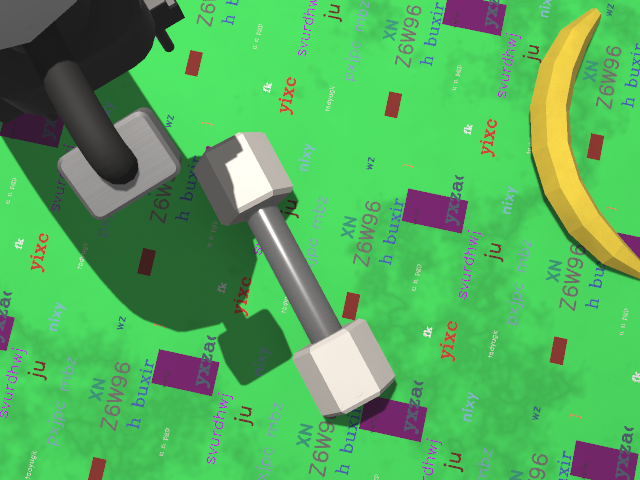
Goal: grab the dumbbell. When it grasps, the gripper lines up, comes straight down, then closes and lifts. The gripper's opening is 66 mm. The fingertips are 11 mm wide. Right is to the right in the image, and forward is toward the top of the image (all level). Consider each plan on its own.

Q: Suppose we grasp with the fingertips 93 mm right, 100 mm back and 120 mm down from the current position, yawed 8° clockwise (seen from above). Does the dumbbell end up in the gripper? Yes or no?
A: Yes

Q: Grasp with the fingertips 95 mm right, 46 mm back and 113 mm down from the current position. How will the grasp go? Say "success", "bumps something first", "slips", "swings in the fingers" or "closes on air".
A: bumps something first

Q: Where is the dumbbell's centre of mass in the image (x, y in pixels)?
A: (292, 271)

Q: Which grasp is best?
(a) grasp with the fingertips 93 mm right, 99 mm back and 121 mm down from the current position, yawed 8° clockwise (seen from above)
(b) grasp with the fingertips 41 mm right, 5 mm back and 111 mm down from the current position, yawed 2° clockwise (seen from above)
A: (a)

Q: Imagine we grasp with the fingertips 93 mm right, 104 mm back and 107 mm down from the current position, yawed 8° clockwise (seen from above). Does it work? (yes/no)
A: no

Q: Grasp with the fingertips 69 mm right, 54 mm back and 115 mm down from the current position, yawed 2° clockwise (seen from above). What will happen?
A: It slips out of the fingers as they lift.

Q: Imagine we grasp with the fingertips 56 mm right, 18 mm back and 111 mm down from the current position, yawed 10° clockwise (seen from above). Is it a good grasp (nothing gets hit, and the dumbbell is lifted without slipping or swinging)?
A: No

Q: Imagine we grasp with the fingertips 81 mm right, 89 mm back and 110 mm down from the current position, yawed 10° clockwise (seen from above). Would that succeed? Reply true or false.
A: false

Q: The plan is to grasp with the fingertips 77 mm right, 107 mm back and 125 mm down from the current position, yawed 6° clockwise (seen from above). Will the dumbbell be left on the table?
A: No.
